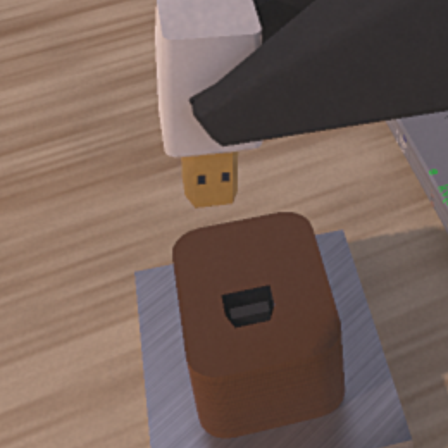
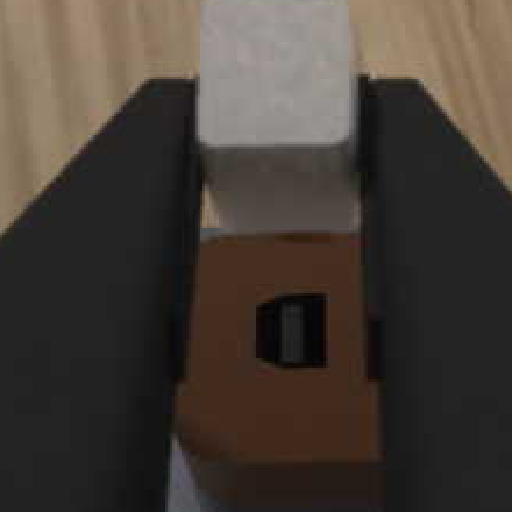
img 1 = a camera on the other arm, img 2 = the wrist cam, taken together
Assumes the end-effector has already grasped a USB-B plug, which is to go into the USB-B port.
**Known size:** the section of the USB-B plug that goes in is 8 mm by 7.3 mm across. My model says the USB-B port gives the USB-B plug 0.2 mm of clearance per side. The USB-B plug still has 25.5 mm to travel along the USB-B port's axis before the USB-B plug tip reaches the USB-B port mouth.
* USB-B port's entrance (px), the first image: (249, 306)
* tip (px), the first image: (211, 190)
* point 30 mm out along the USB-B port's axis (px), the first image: (230, 172)
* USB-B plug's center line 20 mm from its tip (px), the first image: (209, 84)
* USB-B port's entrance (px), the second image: (291, 330)
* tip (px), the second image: (295, 203)
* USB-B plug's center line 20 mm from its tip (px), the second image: (283, 123)
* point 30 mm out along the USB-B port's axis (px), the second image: (273, 214)
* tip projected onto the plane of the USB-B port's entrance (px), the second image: (307, 302)
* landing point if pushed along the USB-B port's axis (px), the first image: (229, 302)
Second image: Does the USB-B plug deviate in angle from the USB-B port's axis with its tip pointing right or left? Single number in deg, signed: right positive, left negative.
1
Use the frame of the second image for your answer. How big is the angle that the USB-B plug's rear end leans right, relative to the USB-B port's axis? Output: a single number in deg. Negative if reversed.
-1
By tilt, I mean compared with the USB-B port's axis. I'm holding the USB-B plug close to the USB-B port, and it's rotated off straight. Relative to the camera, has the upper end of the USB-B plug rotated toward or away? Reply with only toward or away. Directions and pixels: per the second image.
toward
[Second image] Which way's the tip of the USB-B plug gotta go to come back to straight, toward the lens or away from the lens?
Toward
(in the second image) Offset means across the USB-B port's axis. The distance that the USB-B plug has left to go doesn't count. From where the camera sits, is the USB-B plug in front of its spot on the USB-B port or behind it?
behind
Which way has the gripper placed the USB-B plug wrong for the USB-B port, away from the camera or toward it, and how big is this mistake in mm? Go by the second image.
Away from the camera, 3 mm.
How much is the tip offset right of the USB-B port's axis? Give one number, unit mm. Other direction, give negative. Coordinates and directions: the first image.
-3
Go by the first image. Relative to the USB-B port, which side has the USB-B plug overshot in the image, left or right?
Left
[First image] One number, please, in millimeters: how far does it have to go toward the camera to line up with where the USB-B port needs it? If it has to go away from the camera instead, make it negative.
+2 mm
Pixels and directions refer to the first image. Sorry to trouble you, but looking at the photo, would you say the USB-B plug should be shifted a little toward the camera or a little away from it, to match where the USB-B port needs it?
toward
